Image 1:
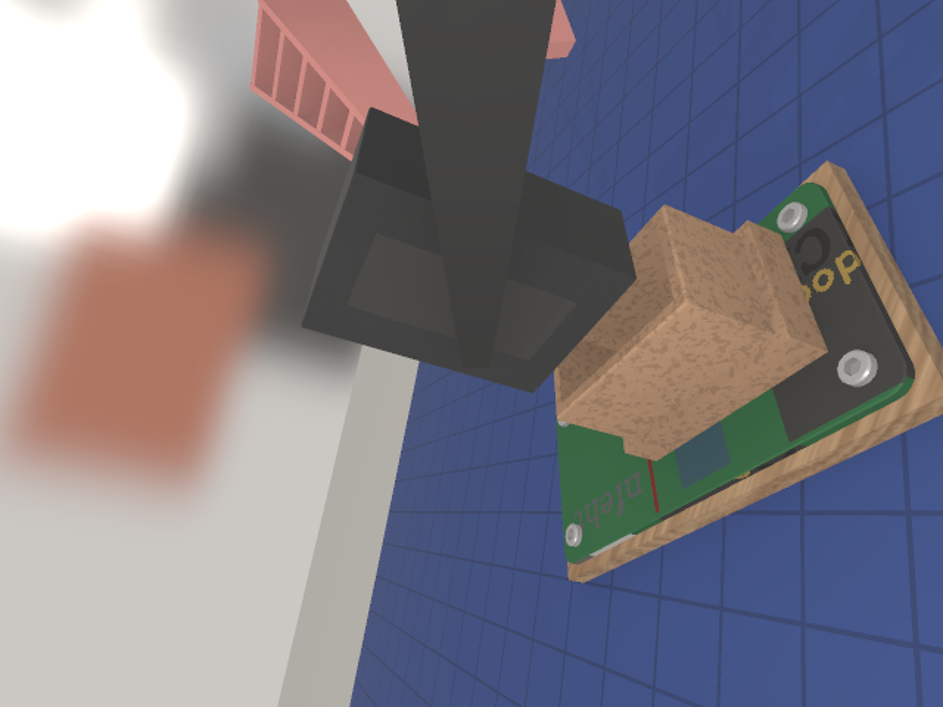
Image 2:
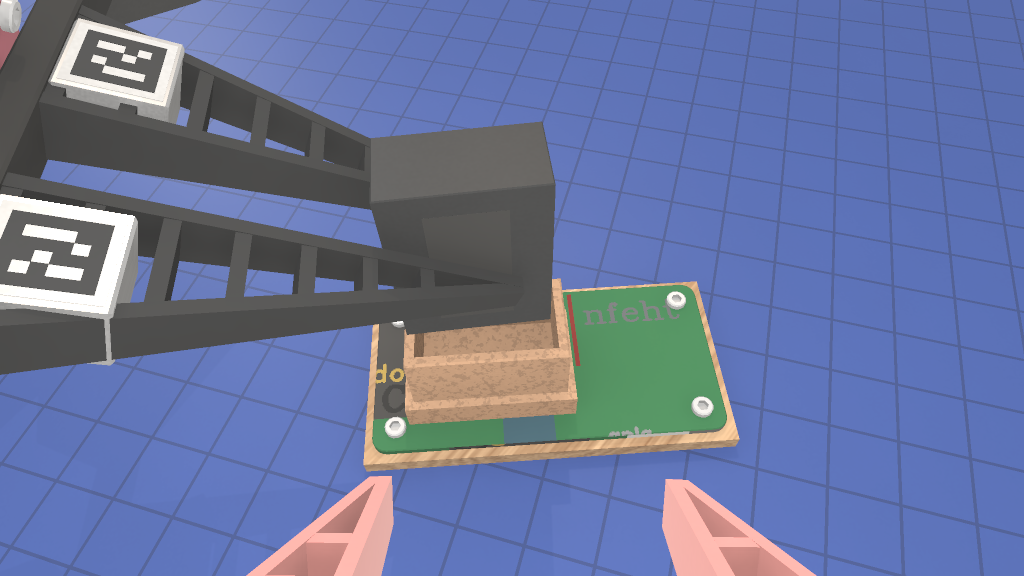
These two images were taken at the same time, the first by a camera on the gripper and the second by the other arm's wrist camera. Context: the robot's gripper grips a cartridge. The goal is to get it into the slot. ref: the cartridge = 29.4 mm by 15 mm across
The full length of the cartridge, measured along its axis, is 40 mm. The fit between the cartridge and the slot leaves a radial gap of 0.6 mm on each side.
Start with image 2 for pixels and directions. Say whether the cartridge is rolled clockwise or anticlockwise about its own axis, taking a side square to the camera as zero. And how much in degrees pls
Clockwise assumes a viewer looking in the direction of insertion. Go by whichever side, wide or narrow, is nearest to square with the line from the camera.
0.7° clockwise
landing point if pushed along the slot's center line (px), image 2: (478, 315)
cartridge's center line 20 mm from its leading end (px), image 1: (461, 268)
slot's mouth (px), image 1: (605, 318)
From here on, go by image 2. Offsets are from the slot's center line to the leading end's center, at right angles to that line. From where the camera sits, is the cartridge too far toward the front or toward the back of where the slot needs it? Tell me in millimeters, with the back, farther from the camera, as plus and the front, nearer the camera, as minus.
+1 mm
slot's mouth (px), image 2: (485, 320)
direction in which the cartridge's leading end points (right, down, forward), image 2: [0.02, 0.58, 0.82]
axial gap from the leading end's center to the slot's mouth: 7 mm
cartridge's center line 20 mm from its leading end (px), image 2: (468, 237)
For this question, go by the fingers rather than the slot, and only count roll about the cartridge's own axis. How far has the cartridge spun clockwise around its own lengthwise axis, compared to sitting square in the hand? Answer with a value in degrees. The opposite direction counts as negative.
0.0
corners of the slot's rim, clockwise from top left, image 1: (656, 222), (673, 300), (561, 403), (556, 332)
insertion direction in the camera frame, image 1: [0.91, 0.26, 0.32]
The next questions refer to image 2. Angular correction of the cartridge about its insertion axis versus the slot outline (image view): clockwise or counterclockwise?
clockwise
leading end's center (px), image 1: (575, 307)
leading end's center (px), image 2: (476, 297)
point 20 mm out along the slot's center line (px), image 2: (479, 263)
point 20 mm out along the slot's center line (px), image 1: (498, 283)
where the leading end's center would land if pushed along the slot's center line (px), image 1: (611, 319)
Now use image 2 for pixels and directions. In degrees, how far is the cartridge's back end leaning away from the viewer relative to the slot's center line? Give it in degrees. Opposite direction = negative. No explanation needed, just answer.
-0.6
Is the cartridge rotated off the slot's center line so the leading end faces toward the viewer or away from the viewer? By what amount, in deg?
0.6° away
